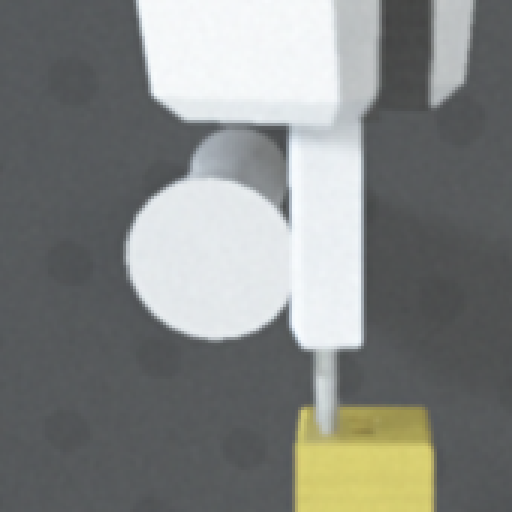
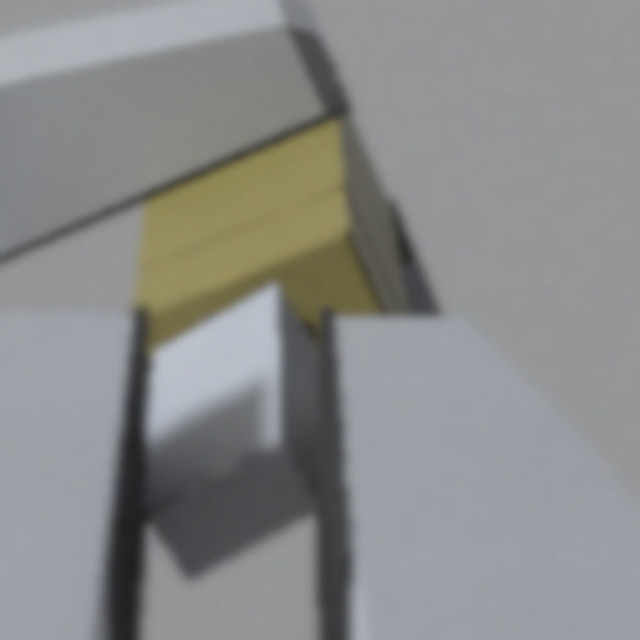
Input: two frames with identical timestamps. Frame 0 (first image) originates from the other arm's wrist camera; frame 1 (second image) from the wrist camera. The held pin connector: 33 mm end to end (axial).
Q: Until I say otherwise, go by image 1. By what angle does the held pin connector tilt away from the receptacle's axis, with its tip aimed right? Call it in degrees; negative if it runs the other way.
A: 0
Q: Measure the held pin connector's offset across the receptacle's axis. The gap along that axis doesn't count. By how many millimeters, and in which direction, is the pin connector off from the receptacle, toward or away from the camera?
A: 1.1 mm toward the camera
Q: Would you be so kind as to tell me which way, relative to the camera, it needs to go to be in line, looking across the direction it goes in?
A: Away from the camera
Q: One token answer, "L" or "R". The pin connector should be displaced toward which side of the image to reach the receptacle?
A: R
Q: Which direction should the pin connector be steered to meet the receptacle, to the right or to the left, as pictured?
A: It should be steered to the right.
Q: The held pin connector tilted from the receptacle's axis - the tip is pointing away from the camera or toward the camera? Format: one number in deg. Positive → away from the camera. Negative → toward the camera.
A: 0
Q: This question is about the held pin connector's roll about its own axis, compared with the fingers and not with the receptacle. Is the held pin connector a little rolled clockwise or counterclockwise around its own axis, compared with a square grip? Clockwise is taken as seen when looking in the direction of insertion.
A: counterclockwise
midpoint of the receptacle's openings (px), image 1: [364, 424]
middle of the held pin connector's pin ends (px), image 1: [326, 426]
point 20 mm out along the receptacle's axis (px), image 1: [364, 170]
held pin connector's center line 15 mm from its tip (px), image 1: [325, 235]
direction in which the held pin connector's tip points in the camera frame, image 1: [0.00, 0.96, 0.28]
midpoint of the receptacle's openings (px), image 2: [274, 348]
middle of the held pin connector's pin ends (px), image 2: [236, 312]
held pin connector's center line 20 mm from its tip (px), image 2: [235, 424]
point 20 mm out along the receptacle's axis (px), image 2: [276, 463]
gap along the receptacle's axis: 0.2 mm
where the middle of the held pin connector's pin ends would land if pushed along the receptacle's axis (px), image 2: [236, 311]
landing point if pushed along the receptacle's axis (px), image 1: [326, 428]
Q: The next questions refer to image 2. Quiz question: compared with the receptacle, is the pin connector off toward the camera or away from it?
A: Toward it
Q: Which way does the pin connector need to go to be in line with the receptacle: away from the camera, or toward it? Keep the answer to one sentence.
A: It needs to go away from the camera.
